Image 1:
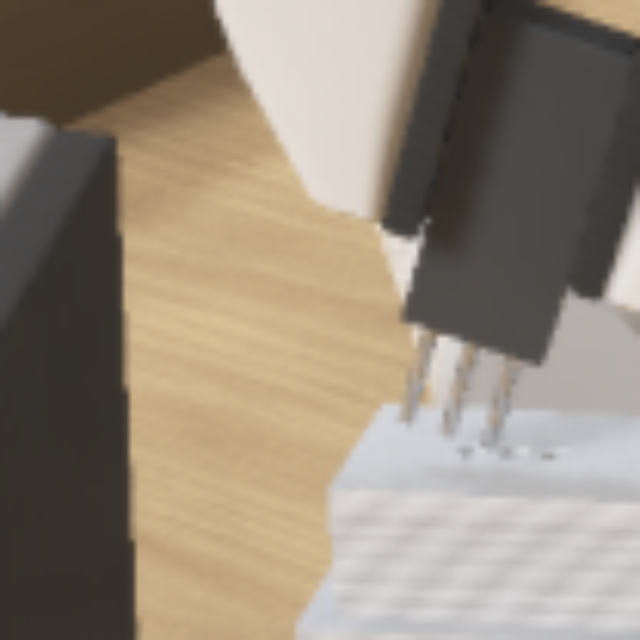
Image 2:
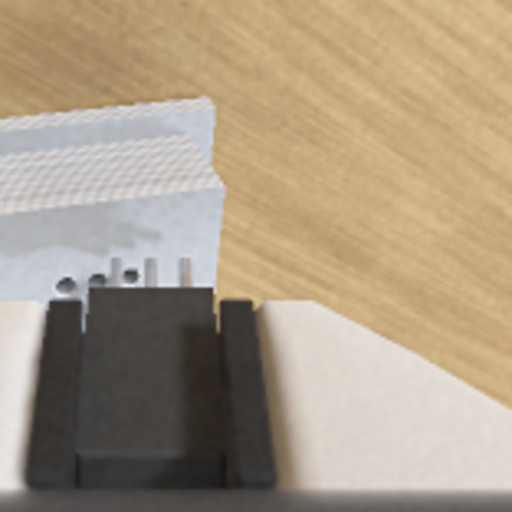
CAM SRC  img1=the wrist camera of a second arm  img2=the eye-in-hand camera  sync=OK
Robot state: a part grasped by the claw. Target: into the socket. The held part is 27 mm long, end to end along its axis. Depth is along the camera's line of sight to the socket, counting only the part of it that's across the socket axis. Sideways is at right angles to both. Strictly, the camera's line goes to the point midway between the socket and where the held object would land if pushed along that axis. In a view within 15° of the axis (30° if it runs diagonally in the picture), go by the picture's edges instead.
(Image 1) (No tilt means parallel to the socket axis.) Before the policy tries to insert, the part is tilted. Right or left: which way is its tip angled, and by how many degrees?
Left, 16 degrees
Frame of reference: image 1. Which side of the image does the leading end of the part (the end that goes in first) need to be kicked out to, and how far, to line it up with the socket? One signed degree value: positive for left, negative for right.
-16°
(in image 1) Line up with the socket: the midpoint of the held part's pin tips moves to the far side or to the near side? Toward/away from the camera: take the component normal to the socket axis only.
far side
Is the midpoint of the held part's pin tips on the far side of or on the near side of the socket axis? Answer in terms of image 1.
near side
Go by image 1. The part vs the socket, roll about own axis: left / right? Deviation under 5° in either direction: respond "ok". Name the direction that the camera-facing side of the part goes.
ok
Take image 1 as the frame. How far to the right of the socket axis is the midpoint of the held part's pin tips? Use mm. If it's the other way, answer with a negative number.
-4
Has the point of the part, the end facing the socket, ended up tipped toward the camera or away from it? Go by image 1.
Away from it
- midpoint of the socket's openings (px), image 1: (513, 452)
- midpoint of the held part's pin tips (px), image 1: (447, 433)
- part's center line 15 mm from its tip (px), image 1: (509, 214)
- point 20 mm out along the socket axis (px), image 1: (501, 124)
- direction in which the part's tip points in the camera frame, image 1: [-0.28, 0.78, 0.56]
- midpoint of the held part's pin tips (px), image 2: (150, 263)
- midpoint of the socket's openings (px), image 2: (98, 283)
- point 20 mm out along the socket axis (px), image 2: (183, 455)
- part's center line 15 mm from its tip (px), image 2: (150, 367)
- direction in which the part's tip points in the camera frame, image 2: [0.00, -0.55, 0.84]
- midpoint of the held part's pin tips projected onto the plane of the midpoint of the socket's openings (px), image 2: (142, 247)
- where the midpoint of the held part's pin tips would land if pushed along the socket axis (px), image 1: (448, 466)
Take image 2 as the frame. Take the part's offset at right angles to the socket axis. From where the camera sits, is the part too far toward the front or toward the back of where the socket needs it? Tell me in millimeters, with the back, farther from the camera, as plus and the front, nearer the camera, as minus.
-1 mm
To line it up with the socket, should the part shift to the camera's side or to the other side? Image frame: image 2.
the other side
